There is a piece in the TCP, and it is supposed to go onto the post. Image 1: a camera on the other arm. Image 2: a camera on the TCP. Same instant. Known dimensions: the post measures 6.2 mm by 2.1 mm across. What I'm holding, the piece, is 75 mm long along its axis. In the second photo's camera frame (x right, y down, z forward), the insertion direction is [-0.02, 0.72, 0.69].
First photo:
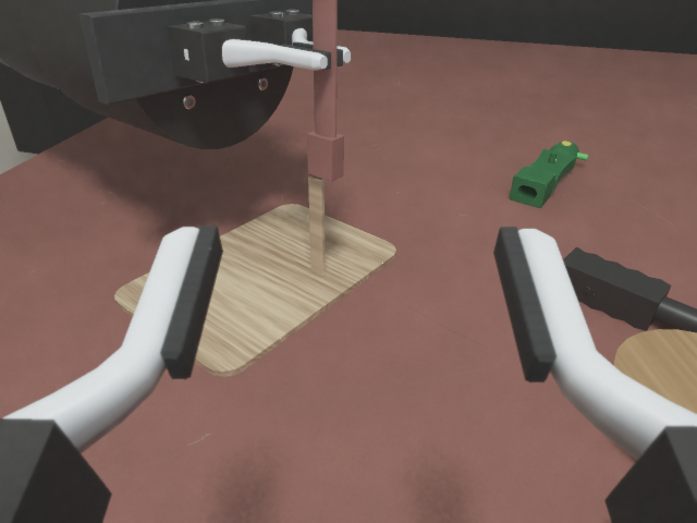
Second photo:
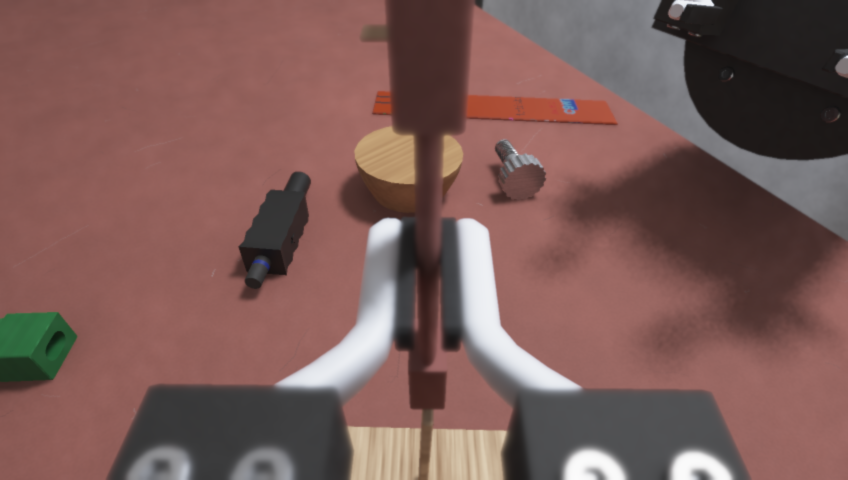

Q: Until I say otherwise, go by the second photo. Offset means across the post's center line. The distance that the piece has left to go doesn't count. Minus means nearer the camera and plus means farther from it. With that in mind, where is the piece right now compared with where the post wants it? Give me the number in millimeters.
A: +4.1 mm
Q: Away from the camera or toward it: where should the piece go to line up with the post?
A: Toward it
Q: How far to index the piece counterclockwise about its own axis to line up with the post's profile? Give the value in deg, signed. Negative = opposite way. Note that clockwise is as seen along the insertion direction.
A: 0
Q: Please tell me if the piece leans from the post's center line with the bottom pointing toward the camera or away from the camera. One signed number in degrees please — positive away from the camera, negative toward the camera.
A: 2
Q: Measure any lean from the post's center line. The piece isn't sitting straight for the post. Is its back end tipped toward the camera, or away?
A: Toward
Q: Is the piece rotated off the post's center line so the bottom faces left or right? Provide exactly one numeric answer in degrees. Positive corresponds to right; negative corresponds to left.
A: 2
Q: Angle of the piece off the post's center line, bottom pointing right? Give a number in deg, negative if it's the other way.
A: 2
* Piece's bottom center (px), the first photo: (325, 175)
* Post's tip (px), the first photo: (316, 177)
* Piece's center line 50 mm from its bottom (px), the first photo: (324, 11)
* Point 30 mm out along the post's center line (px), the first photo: (314, 88)
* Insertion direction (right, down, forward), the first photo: [-0.02, 0.83, 0.56]
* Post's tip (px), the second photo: (428, 409)
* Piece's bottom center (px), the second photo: (427, 384)
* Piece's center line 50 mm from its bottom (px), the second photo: (428, 173)
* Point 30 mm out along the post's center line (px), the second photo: (435, 309)
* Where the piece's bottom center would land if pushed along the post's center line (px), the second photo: (427, 389)
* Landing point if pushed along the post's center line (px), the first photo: (325, 180)
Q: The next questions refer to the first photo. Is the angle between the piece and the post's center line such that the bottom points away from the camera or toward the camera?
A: Toward
